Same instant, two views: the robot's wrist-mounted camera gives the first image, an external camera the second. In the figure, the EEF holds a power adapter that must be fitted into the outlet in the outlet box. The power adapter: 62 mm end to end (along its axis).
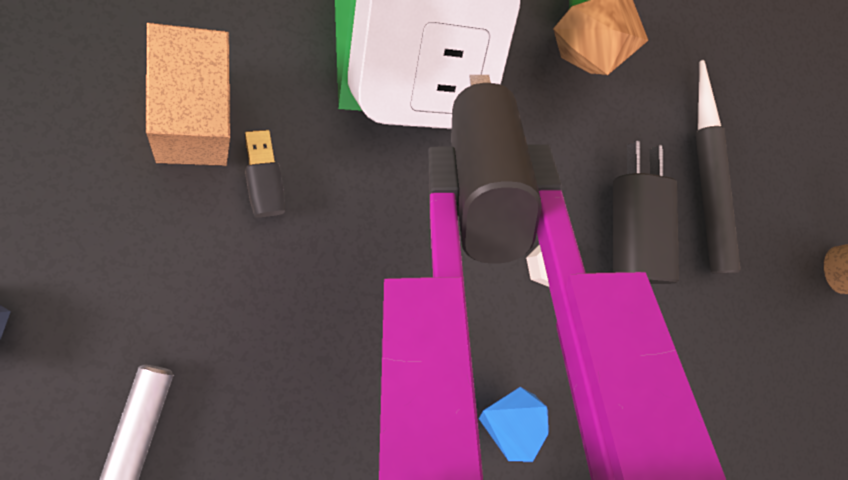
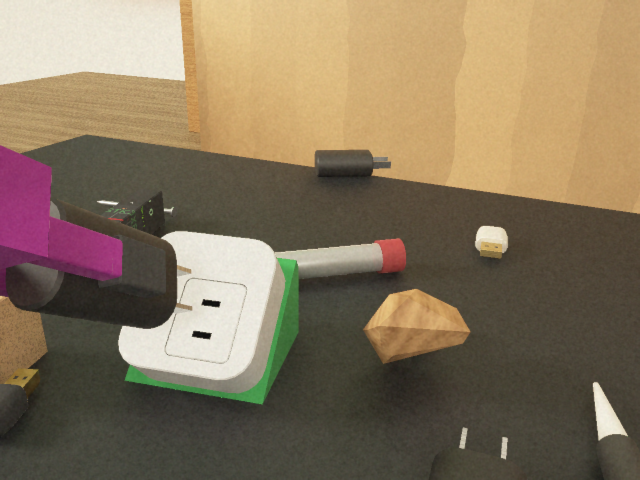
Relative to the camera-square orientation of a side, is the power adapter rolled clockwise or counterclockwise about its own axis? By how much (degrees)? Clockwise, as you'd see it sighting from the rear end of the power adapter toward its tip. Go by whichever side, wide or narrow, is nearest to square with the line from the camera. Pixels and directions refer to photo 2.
Counterclockwise, 22.0 degrees
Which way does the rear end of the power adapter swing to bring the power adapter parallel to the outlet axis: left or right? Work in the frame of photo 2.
Right
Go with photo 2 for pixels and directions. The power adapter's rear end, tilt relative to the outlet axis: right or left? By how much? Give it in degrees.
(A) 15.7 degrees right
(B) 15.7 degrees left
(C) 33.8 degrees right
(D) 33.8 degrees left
B
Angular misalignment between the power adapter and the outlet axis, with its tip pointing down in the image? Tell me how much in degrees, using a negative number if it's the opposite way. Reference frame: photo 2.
-12.5
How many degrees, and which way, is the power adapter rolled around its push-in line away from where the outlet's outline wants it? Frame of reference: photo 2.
13.4° counterclockwise.
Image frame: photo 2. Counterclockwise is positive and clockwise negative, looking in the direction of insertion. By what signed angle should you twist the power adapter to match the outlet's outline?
-13.4°
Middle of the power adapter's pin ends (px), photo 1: (477, 93)
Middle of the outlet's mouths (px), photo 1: (450, 71)
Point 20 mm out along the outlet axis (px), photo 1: (470, 88)
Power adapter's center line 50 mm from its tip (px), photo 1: (495, 196)
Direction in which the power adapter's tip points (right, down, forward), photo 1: [-0.03, -0.72, 0.70]
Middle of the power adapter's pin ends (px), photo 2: (184, 291)
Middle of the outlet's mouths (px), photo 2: (206, 319)
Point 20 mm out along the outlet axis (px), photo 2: (189, 298)
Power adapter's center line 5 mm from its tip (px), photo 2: (175, 289)
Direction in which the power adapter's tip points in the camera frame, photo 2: [0.39, 0.24, 0.89]
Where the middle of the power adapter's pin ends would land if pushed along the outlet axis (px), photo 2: (207, 318)
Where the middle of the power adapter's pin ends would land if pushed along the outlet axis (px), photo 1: (450, 70)
